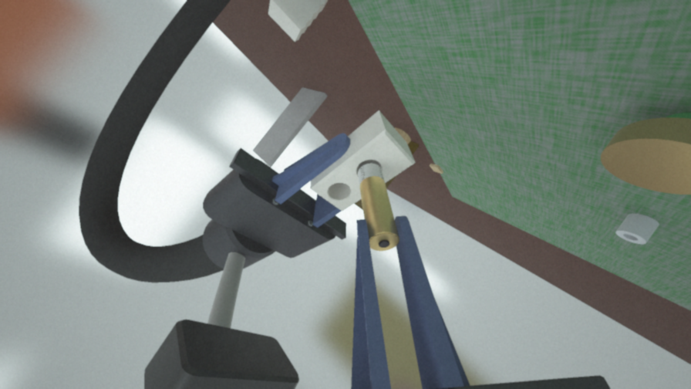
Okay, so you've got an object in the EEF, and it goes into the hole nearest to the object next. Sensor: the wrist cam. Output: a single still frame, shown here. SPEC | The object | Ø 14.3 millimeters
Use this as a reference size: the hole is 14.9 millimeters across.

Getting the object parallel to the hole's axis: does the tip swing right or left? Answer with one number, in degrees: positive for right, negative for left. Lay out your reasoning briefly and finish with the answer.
Tip at [369, 172]
50 mm back along its center line: [383, 242]
If it were straight, that would be at [383, 242]
The difference has a component of 0.0 px right
At about 2.26 px/mm, that's 0.0 / 2.26 = 0.0 mm
Its rear end leans asin(0.0 / 50) = 0° that way
Final answer: 0
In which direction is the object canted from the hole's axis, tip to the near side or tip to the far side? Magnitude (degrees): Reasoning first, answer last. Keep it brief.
If it were straight, the object would be seen about 39° from end-on
It's seen about 39° from end-on
Its rear end leans 39 - 39 = 0°
Final answer: 0°
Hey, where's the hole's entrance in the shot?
[369, 170]
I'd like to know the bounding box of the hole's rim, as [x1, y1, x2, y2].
[356, 160, 381, 179]
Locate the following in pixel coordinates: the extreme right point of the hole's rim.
[381, 167]
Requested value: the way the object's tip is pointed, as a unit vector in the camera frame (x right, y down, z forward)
[-0.05, -0.68, 0.73]
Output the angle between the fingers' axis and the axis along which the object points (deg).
8
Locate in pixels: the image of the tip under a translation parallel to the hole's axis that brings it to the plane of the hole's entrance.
[369, 170]
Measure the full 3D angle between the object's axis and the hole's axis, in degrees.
0
